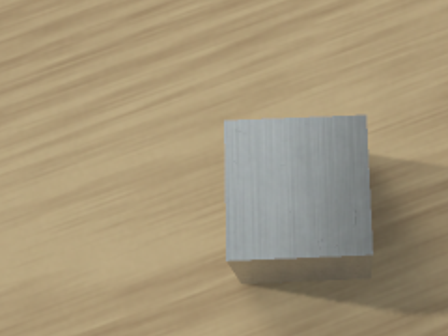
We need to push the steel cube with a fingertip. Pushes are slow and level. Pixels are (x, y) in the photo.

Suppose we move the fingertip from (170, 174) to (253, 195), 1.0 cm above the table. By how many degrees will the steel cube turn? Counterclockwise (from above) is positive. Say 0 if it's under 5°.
0
